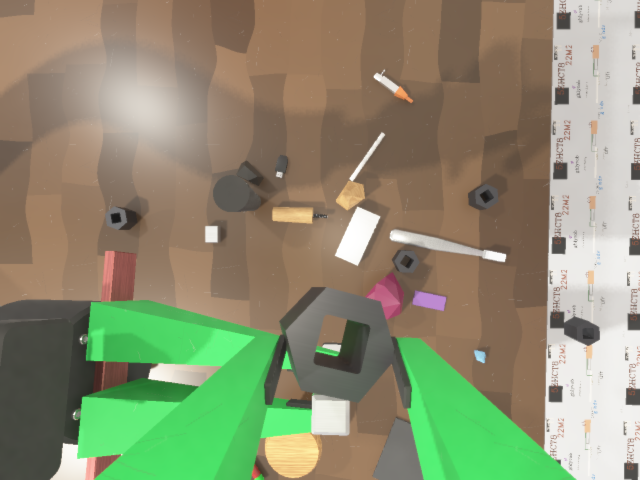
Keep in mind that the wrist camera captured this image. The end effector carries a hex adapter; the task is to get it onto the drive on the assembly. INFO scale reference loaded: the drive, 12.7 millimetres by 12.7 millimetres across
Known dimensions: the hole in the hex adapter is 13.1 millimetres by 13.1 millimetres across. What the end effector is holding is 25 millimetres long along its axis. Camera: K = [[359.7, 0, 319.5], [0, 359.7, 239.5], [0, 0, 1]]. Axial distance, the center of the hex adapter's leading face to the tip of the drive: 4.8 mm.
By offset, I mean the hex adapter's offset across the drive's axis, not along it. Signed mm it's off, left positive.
1.8 mm
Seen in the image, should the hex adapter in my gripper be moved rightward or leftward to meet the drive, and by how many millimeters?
Rightward, 1.8 mm
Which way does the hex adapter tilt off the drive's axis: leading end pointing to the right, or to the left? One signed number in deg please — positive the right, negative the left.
-13
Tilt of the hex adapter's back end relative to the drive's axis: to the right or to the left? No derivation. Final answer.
right
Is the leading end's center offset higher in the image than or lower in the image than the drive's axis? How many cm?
2.80 cm higher
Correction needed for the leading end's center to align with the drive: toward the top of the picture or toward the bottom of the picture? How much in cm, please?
2.80 cm down
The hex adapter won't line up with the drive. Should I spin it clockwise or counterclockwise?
Spin it 14° counterclockwise.
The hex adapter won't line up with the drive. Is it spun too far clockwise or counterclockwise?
It's spun 14° too far clockwise.
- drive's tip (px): (330,416)
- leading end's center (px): (324,332)
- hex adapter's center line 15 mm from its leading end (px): (334,338)
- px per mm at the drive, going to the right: 3.0
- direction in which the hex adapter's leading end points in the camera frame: [-0.18, 0.12, 0.98]
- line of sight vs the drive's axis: 19 deg
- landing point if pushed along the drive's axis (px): (324,330)
